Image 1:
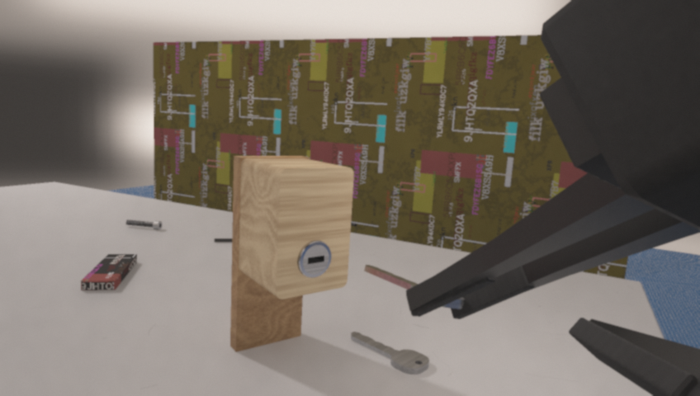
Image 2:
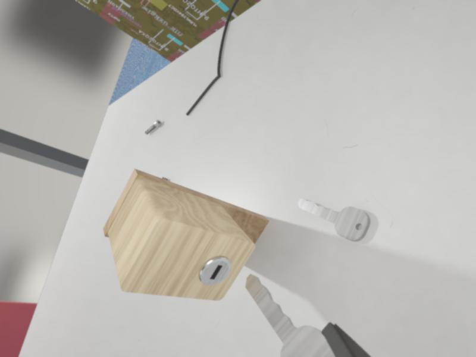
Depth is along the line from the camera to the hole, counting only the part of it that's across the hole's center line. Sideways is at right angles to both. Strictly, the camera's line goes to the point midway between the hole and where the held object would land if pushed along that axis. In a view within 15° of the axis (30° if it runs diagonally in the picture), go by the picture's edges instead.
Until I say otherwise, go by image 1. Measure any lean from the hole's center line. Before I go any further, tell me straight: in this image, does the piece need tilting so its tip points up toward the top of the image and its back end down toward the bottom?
Yes

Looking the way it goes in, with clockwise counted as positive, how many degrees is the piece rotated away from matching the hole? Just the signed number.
+14.3

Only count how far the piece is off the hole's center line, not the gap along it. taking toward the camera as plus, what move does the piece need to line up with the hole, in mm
+13 mm

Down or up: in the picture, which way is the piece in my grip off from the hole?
up
